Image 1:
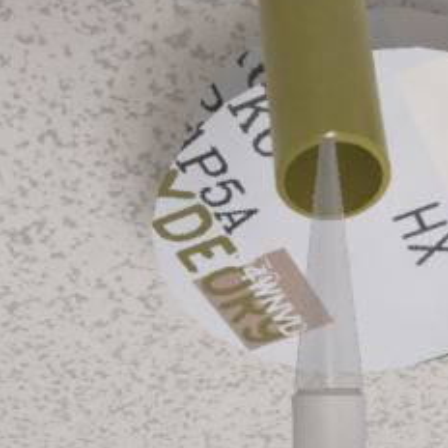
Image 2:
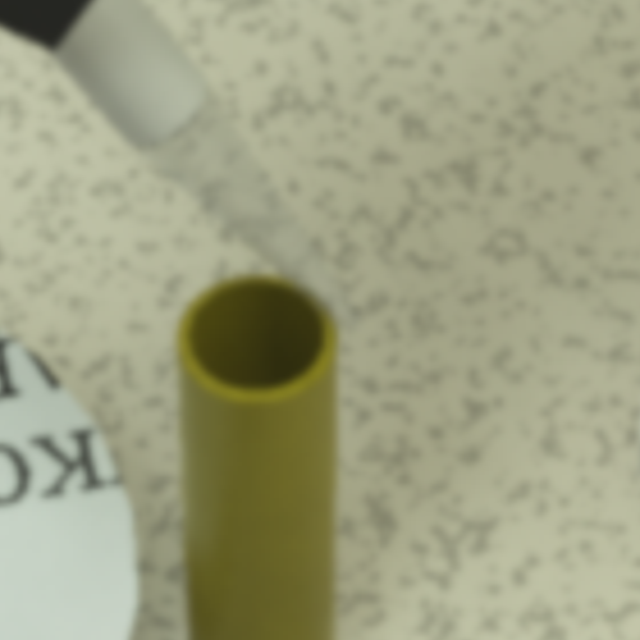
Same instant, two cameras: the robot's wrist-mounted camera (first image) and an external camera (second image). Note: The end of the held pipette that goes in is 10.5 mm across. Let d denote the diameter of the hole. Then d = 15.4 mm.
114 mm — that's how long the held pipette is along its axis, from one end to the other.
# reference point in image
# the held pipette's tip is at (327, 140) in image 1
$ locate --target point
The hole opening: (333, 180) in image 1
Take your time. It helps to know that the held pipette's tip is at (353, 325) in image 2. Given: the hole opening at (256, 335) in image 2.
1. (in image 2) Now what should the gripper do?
Swing the held pipette's rear end 34 degrees right and 13 degrees to the near side, pivoting on its tip. Shift the held pipette 10.8 mm left. Then guide it straight in.
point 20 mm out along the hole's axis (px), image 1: (346, 280)
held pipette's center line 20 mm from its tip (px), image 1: (328, 281)
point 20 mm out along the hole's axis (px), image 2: (255, 223)
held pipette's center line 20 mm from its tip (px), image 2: (252, 208)
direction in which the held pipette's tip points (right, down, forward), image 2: [0.58, 0.58, 0.57]
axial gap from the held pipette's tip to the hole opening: 3.0 mm
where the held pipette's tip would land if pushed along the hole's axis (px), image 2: (353, 341)
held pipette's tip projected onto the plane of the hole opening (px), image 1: (325, 125)
